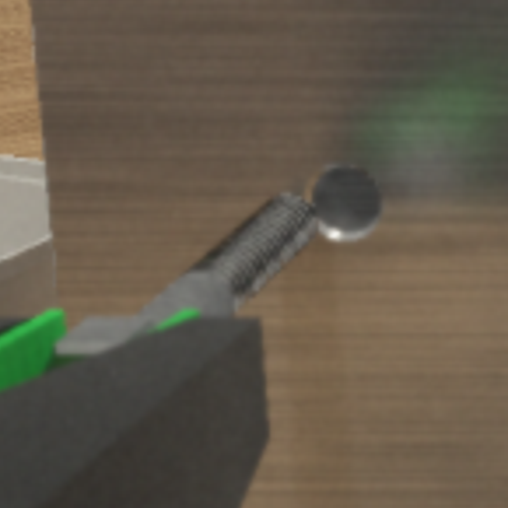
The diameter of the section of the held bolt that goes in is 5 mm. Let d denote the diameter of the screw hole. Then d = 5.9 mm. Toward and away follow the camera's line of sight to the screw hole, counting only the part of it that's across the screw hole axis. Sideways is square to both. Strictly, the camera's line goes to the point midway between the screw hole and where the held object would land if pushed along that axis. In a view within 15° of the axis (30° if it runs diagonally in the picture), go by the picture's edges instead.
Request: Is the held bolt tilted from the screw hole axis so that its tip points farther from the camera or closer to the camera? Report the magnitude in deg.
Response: 4.4° closer

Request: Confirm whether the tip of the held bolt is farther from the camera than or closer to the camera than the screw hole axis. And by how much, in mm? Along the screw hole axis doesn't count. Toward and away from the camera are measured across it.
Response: 3.5 mm farther

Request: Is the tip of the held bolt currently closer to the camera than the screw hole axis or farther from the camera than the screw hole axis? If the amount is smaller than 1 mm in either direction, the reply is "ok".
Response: Farther
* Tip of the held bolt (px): (291, 219)
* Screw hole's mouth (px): (343, 201)
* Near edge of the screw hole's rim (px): (372, 184)
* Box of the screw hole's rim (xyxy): [309, 168, 378, 234]
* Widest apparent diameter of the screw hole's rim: 70 px
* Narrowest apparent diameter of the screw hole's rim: 65 px
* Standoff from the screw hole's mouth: 2.1 mm
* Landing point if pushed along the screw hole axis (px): (303, 212)
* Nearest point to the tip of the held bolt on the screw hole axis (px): (332, 208)
